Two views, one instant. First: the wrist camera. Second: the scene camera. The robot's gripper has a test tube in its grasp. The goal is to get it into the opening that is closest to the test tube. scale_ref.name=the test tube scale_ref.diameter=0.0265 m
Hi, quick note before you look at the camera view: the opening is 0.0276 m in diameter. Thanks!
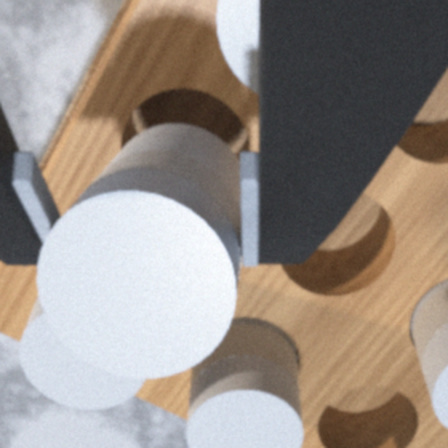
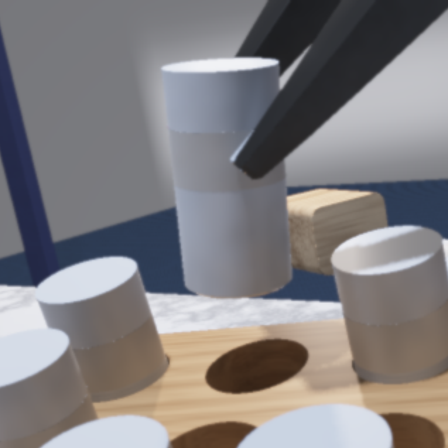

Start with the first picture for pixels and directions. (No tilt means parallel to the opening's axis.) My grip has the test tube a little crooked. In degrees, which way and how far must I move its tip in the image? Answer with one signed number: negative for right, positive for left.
4.2°

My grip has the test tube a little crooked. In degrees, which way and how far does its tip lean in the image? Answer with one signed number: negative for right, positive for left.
-4.2°

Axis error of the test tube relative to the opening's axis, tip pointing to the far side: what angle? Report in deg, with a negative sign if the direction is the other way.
9.6

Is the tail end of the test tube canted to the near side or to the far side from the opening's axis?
Near side

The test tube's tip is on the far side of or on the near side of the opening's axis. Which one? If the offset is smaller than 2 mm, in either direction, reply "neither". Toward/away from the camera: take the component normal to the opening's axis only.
neither
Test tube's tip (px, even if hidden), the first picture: [180, 194]
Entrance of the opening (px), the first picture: [186, 154]
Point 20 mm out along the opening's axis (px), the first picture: [180, 192]
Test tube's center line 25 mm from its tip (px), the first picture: [163, 232]
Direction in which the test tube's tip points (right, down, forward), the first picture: [-0.01, -0.46, 0.89]
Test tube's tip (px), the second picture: [239, 282]
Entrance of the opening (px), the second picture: [256, 365]
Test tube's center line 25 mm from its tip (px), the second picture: [230, 183]
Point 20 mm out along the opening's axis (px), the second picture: [238, 296]
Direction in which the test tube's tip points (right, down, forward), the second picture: [0.04, 0.93, 0.37]
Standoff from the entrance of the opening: 23 mm
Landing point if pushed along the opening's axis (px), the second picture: [261, 363]
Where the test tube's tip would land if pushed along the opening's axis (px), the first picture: [186, 148]

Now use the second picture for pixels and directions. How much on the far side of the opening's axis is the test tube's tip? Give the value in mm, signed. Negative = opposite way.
0
